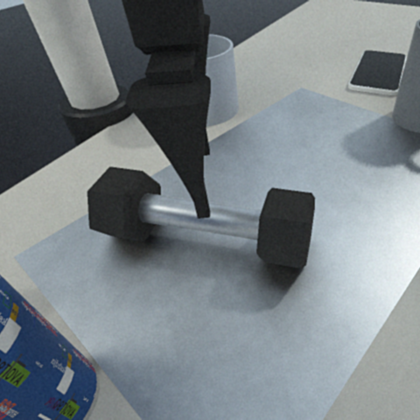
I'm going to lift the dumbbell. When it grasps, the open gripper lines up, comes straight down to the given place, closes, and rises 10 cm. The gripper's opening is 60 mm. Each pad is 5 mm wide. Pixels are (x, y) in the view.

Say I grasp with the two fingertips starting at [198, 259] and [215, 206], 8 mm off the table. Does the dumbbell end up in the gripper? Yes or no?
Yes
